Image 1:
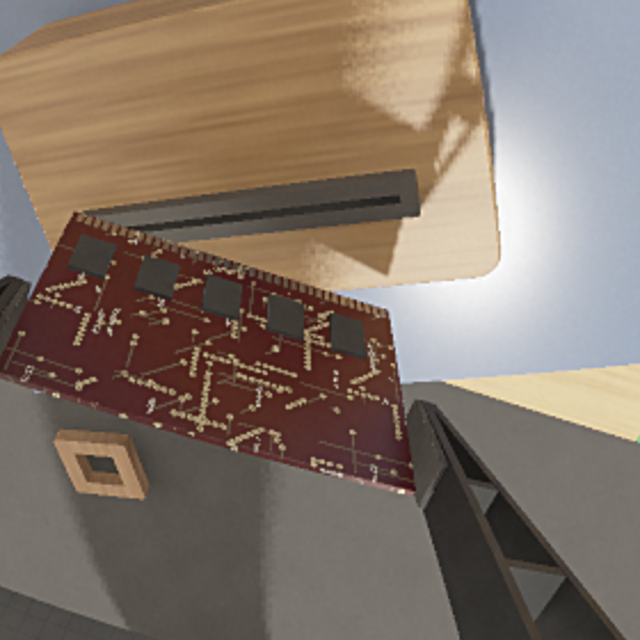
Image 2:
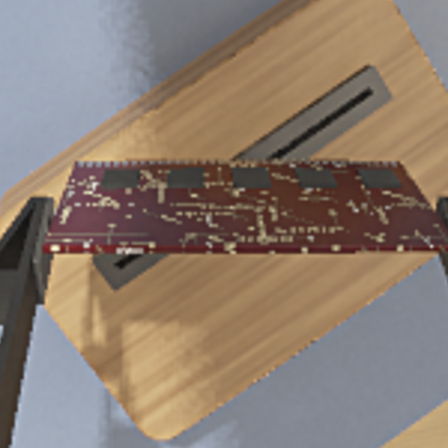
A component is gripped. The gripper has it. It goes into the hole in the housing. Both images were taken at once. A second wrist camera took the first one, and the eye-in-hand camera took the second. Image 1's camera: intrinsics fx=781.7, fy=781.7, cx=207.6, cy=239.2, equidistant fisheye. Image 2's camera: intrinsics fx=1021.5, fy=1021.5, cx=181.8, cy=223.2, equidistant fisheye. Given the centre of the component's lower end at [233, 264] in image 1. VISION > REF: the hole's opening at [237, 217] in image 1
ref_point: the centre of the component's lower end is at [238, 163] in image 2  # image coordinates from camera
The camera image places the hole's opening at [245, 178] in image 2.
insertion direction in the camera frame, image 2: [-0.14, -0.23, 0.96]

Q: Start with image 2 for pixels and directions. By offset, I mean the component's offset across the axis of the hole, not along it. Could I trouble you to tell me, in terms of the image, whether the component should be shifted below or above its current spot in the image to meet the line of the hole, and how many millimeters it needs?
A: Below, 5.4 mm
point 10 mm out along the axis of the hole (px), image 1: [226, 240]
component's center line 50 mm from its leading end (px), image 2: [250, 237]

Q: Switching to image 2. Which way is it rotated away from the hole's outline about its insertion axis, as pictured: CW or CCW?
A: CW
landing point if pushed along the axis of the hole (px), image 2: [230, 156]
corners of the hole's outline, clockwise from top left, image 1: [97, 230], [394, 195], [396, 203], [100, 237]

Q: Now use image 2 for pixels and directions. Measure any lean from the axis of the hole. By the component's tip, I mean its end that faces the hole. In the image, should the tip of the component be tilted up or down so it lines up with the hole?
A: down
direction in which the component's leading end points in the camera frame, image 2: [0.01, -0.33, 0.94]
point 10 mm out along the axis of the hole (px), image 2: [253, 186]
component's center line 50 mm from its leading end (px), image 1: [214, 415]

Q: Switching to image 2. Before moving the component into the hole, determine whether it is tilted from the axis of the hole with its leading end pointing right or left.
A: right
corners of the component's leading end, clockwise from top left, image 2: [82, 160], [393, 160], [392, 167], [82, 167]
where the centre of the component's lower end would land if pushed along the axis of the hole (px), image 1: [243, 241]

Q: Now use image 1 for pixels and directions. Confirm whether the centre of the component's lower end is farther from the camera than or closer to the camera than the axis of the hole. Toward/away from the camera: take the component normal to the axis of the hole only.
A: farther

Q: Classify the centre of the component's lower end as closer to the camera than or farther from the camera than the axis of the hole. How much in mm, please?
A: farther, 5.3 mm

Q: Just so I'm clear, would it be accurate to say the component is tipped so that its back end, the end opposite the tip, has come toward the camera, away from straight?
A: Yes
